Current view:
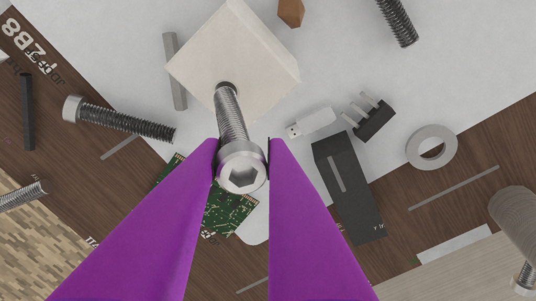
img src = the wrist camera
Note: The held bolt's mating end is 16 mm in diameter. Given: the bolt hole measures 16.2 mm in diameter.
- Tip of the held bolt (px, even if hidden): [224, 96]
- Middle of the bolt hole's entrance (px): [225, 93]
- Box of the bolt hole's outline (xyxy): [213, 82, 236, 104]
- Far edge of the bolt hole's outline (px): [222, 103]
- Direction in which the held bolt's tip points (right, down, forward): [-0.19, -0.51, 0.84]
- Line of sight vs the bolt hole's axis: 20°
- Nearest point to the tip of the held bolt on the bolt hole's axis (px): [223, 98]
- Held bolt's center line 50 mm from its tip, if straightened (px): [215, 127]
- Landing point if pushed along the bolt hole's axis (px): [226, 91]

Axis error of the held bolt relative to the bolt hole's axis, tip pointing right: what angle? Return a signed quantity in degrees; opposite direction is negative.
-12

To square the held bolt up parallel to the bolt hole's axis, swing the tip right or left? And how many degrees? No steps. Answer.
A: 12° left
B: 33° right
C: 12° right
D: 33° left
C

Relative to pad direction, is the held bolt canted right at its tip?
No

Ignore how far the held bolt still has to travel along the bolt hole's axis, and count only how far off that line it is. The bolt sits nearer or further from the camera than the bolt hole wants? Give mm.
Nearer, 2 mm.

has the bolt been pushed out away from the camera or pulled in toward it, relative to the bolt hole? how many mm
pulled in toward the camera, 2 mm
